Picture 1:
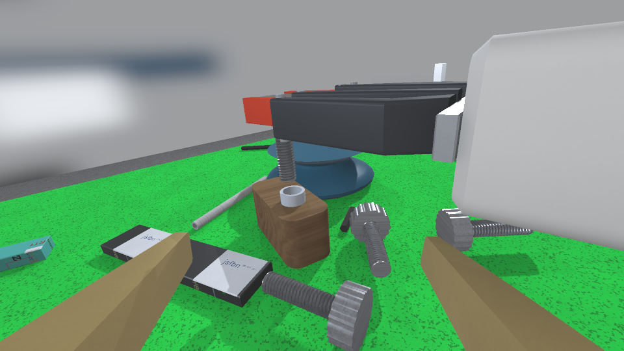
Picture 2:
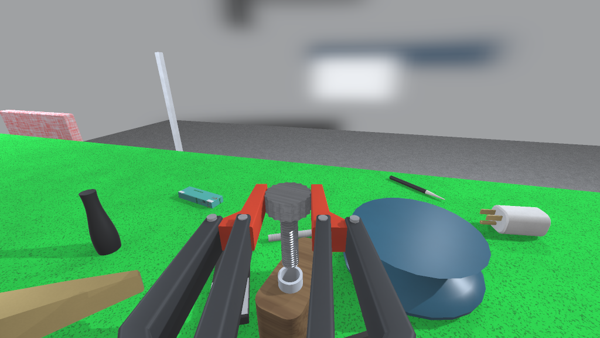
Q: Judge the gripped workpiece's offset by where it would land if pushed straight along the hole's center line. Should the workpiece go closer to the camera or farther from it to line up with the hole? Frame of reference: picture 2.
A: Closer

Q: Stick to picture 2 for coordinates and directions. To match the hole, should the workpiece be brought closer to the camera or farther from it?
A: Closer

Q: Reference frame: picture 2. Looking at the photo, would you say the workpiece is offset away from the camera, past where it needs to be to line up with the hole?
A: Yes
